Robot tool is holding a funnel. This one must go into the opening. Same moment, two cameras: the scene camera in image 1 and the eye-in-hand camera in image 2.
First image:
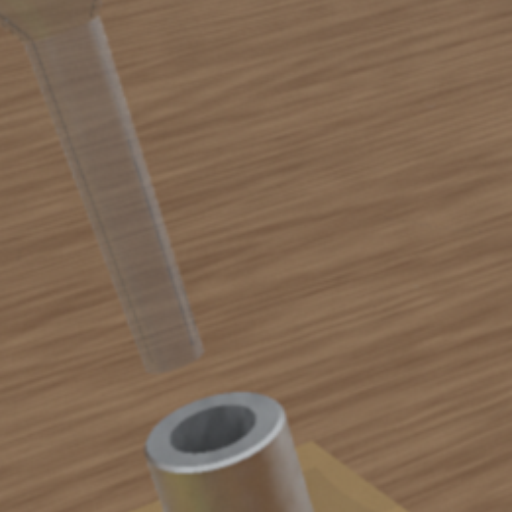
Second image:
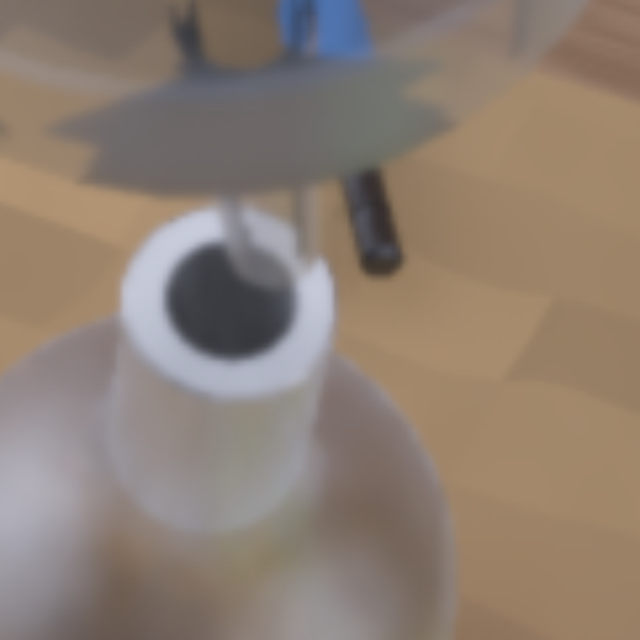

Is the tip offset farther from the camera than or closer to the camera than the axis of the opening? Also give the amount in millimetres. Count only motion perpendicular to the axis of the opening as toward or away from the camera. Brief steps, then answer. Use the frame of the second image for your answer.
The second image: tip at (274, 244), opening at (231, 299)
The first image: tip at (174, 360), opening at (212, 428)
Let g be the gap along the axis, d the offset away from the second image's camera, and s the offset to the right in the second image
s ≈ 2.1 mm
In the second image it looks 4.0 mm out along the axis: 0.44 g + 0.9 d - 0.01 s = 4.0
In the first image it looks 7.6 mm out along the axis: 0.88 g - 0.32 d - 0.35 s = 7.6
Solving: g = 9.4 mm, d = -0.1 mm
Answer: closer, 0.1 mm

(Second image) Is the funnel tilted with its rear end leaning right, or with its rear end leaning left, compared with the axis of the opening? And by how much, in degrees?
left, 6°

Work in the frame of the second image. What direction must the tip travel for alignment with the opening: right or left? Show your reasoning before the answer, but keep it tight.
Tip at (274, 244), opening at (231, 299)
Gap along the axis ≈ 9.5 mm
Pushed straight in, it lands at (262, 306)
Its miss has a component of 31.4 px right
Scale that way ≈ 14.68 px/mm
Offset = 31.4 / 14.68 = 2.1 mm
Answer: left

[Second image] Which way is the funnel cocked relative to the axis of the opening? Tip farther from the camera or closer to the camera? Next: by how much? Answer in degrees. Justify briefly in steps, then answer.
If it were straight, the funnel would be seen about 27° from end-on
It's seen about 20° from end-on
Its rear end leans 27 - 20 = 7° closer to the camera, so its tip points farther from the camera
Answer: farther, 7°
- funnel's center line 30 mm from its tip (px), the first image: (76, 74)
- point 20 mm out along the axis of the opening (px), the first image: (158, 257)
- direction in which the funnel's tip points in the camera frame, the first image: [0.34, 0.89, 0.32]
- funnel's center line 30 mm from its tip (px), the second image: (248, 52)
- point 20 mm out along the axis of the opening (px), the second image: (255, 159)
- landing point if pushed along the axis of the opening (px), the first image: (200, 440)

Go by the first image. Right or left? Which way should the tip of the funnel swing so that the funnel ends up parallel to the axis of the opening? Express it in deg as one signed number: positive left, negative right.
1
